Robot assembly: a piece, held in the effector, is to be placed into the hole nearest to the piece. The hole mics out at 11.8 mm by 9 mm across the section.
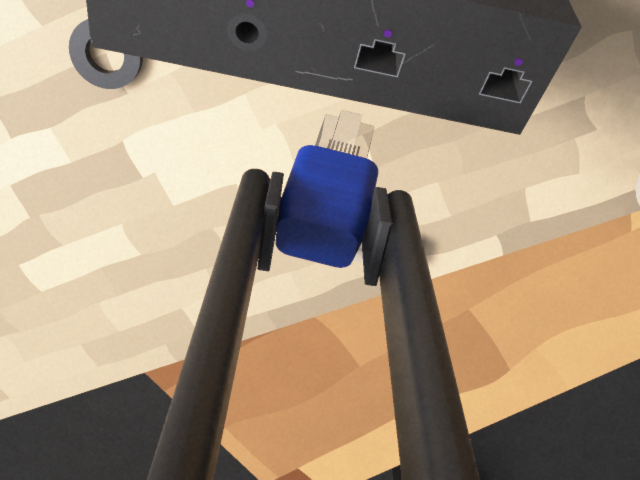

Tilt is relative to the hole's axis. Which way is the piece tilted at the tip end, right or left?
Right
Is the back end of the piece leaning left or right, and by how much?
Left, 8°
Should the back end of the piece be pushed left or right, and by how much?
Right, 8°
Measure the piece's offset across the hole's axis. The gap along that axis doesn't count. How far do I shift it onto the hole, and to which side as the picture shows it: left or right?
7.6 mm to the right
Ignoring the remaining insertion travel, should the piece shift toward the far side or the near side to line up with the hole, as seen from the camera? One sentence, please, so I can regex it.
It should shift toward the far side.
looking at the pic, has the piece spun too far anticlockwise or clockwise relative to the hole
anticlockwise
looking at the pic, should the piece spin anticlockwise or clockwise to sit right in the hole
clockwise
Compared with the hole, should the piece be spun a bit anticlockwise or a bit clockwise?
clockwise
